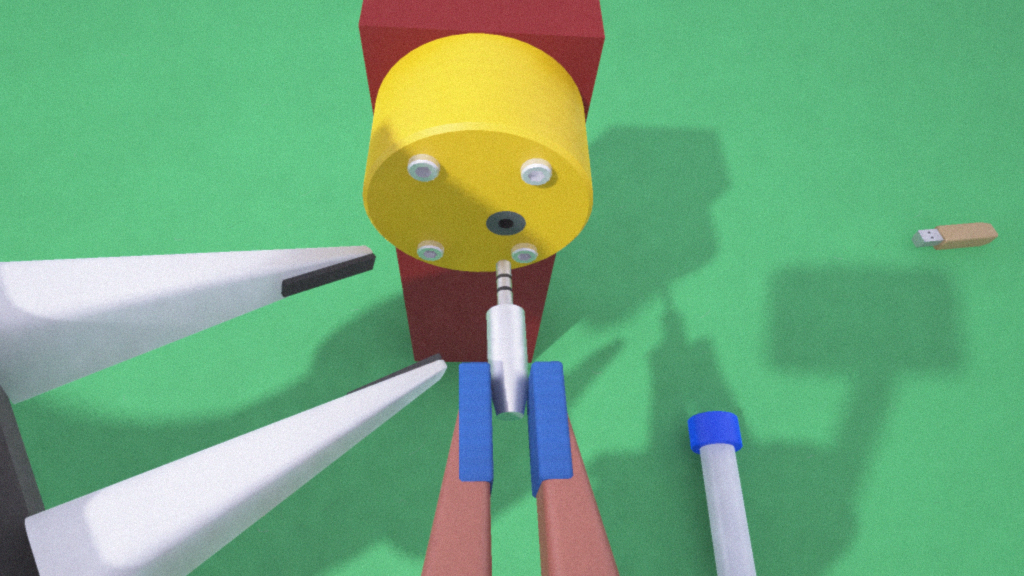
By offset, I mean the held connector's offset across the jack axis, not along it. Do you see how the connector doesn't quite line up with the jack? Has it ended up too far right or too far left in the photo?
It's ended up too far left.
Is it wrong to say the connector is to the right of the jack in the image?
Yes
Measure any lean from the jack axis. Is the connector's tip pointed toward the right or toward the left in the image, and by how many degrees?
Toward the left, 2°
